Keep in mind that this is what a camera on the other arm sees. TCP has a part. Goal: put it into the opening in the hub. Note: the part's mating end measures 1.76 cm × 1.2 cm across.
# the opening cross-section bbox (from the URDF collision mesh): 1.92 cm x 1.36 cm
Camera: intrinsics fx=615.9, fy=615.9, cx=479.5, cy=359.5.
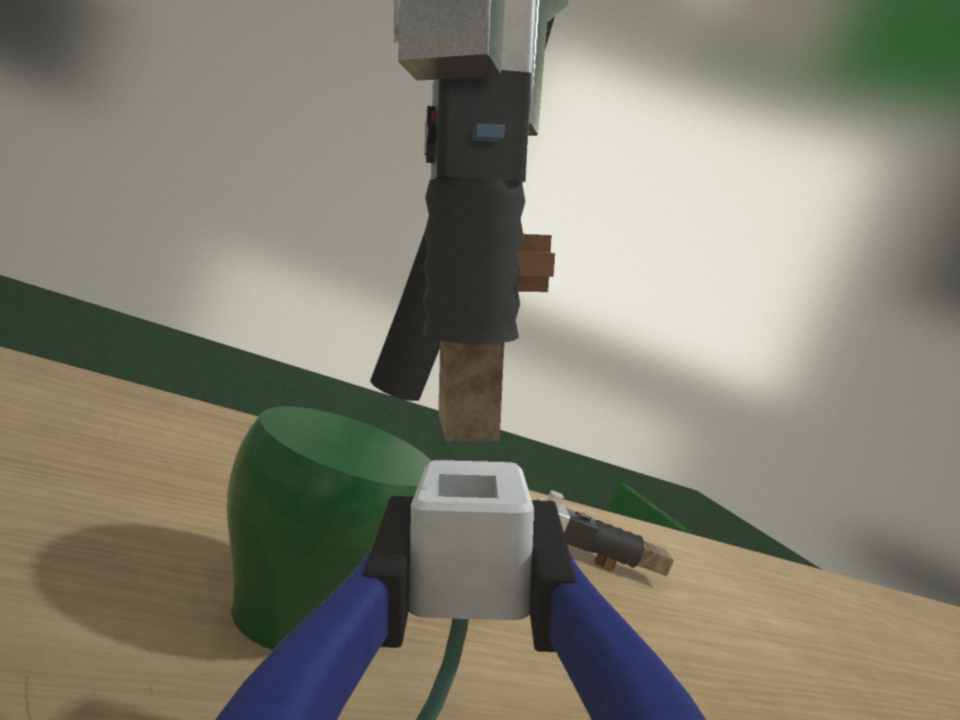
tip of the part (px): x=467, y=428
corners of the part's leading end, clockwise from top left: x=439, y=417, x=485, y=417, x=498, y=440, x=446, y=441
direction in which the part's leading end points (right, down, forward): [-0.04, 0.98, 0.21]
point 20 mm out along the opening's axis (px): x=469, y=396
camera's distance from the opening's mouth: 14.1 cm
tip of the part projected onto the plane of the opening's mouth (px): x=465, y=479
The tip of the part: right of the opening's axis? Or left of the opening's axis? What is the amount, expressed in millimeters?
left, 0.2 mm
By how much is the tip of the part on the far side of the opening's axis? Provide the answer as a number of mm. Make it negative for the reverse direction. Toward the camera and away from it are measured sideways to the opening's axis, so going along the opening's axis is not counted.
+4.8
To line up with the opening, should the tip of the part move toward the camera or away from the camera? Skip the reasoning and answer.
toward
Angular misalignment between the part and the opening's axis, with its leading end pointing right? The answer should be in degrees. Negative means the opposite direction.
0
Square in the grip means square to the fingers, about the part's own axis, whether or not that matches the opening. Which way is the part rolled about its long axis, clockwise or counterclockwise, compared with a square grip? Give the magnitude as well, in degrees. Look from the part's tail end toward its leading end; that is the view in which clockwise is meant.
counterclockwise, 26°
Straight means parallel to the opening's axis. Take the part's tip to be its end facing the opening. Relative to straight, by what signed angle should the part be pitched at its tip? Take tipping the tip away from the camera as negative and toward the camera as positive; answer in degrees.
+9°
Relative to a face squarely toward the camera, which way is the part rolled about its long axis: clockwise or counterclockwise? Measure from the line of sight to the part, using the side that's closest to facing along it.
counterclockwise
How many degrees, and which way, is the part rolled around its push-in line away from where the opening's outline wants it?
9° counterclockwise.
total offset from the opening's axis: 4.8 mm
